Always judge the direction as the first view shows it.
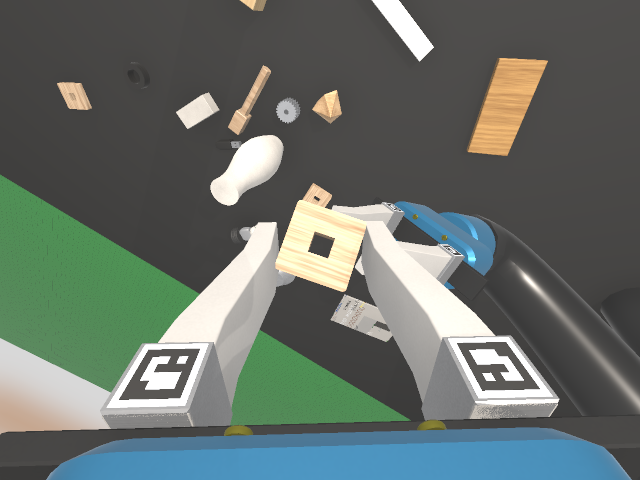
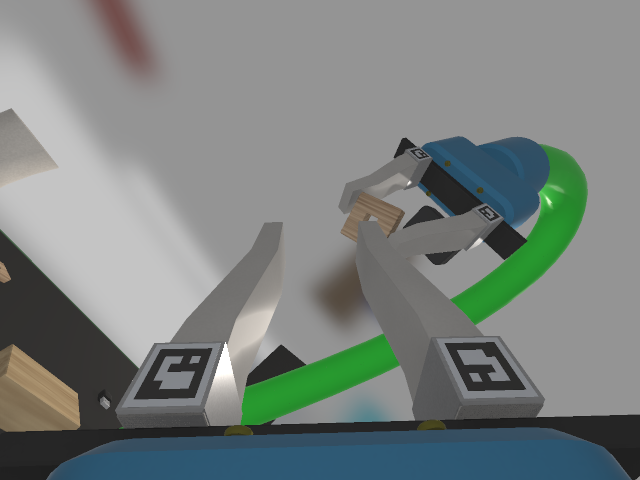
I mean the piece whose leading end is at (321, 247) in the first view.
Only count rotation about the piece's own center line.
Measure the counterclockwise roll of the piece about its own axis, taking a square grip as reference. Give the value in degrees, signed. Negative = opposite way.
-20

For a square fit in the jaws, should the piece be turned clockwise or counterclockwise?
counterclockwise
